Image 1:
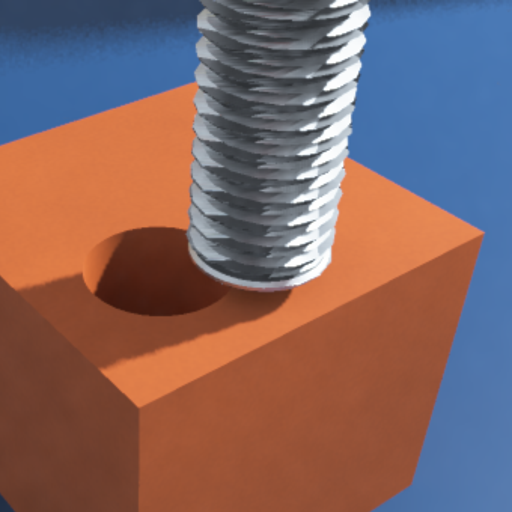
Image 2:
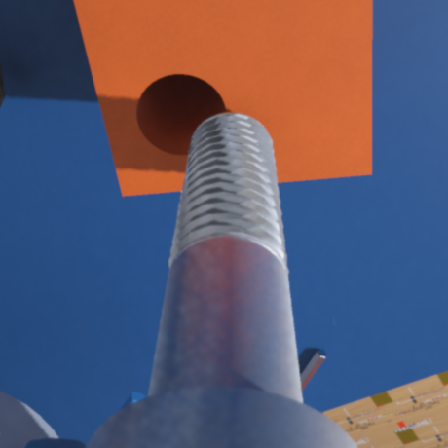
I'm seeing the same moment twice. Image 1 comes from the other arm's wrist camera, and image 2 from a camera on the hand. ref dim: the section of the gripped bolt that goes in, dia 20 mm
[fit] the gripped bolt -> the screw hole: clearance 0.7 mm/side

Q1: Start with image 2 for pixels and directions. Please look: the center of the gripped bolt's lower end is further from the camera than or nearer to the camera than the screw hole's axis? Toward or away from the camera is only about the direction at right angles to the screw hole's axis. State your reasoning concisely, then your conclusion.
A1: Image 2: tip at [231, 147], screw hole at [181, 116]
Image 1: tip at [257, 252], screw hole at [159, 268]
Let g be the gap along the axis, d the offset away from image 2's camera, and s the offset to the right in image 2
s ≈ 12.5 mm
In image 2 it looks 4.7 mm out along the axis: 0.45 g + 0.89 d - 0.1 s = 4.7
In image 1 it looks 2.5 mm out along the axis: 0.81 g - 0.53 d + 0.24 s = 2.5
Solving: g = 2.8 mm, d = 5.3 mm
So: further
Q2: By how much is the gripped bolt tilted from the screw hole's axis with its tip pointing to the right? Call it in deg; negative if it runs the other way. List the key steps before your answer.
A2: Tip at [231, 147]
50 mm back along its center line: [227, 309]
If it were straight, that would be at [227, 309]
The difference has a component of 0.0 px to the right
At about 6.57 px/mm, that's 0.0 / 6.57 = 0.0 mm
Its rear end leans asin(0.0 / 50) = 0° that way
So: 0
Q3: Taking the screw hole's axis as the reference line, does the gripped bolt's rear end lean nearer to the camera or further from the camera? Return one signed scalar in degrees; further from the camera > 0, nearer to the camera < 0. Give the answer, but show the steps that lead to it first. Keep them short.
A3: If it were straight, the gripped bolt would be seen about 29° from end-on
It's seen about 29° from end-on
Its rear end leans 29 - 29 = 0°
So: 0
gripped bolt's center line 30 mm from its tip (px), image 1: [280, 38]
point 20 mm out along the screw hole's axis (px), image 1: [161, 138]
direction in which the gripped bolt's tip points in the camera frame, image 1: [0.00, 0.75, 0.66]
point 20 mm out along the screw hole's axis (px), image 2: [172, 159]
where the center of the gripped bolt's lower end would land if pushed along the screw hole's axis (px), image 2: [231, 141]
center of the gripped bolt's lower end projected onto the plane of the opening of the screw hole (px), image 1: [256, 269]
